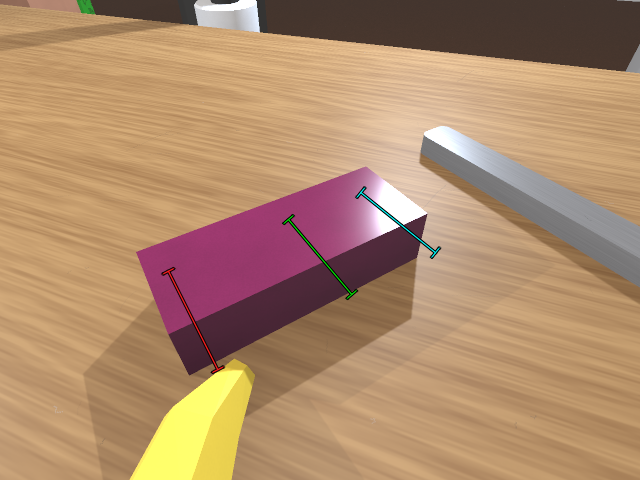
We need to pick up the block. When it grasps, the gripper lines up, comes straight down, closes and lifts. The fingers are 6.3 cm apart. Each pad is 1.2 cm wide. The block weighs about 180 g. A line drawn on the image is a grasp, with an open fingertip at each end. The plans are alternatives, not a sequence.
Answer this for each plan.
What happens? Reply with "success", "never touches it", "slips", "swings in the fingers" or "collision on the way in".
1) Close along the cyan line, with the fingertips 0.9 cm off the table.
success
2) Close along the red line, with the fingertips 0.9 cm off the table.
collision on the way in
